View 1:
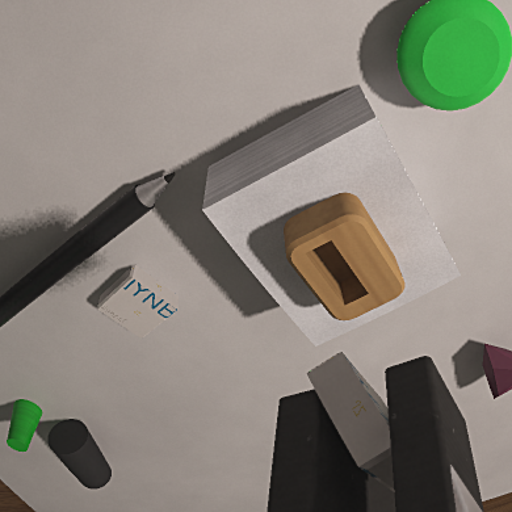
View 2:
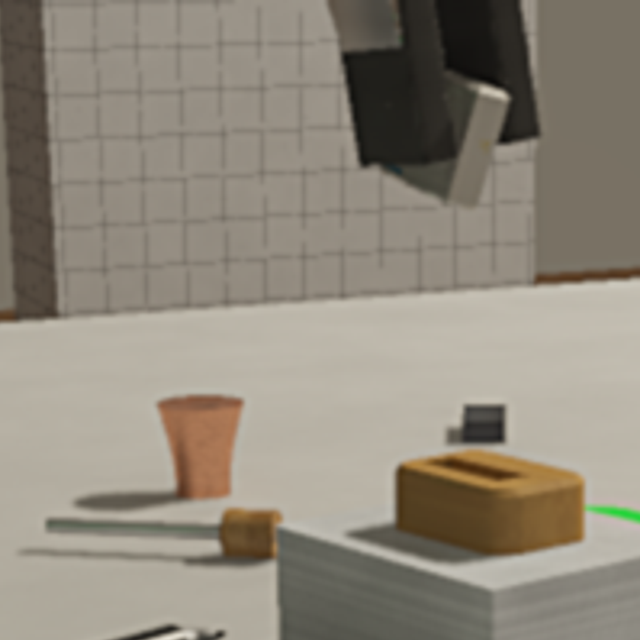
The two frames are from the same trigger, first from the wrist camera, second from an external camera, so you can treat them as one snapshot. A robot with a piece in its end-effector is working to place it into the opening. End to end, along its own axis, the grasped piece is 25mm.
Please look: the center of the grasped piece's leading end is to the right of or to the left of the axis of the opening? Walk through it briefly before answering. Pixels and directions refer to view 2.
Leading end at [427, 192], opening at [473, 469]
Gap along the axis ≈ 58.1 mm
Pushed straight in, it lands at [428, 455]
Its miss has a component of 45.0 px to the left
Scale that way ≈ 4.48 px/mm
Offset = 45.0 / 4.48 = 10.0 mm
Final answer: left
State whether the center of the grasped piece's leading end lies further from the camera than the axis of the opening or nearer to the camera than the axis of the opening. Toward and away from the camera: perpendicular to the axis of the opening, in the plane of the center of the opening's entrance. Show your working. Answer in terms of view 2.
View 2: leading end at [427, 192], opening at [473, 469]
View 1: leading end at [345, 384], opening at [338, 274]
Let g be the gap along the axis, d the offset away from view 2's camera, and s the offset to the right in view 2
s ≈ -10.1 mm
In view 2 it looks 59.7 mm out along the axis: 0.98 g + 0.21 d = 59.7
In view 1 it looks 24.4 mm out along the axis: 0.64 g - 0.71 d + 0.29 s = 24.4
Solving: g = 58.0 mm, d = 13.8 mm
Final answer: further
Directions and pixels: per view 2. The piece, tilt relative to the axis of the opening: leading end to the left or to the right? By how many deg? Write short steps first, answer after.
Leading end at [427, 192]
20 mm back along its center line: [453, 102]
If it were straight, that would be at [426, 98]
The difference has a component of 26.6 px to the right
At about 4.62 px/mm, that's 26.6 / 4.62 = 5.8 mm
Its rear end leans asin(5.8 / 20) = 17° that way, so its leading end points to the left
Final answer: 17° left
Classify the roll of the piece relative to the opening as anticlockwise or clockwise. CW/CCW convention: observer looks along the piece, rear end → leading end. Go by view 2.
clockwise
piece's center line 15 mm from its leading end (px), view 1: [376, 436]
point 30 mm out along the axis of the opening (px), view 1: [353, 341]
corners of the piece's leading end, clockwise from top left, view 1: [310, 370], [337, 353], [375, 396], [351, 411]
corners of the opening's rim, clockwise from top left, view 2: [419, 462], [451, 456], [529, 475], [497, 481]
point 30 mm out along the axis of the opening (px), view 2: [473, 332]
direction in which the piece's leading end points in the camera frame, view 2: [-0.28, 0.91, 0.31]
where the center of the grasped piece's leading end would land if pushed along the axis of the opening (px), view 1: [315, 235]
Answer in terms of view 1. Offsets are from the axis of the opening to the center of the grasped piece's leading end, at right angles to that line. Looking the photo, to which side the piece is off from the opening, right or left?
Left
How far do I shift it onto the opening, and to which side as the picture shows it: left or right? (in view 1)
4.3 mm to the right
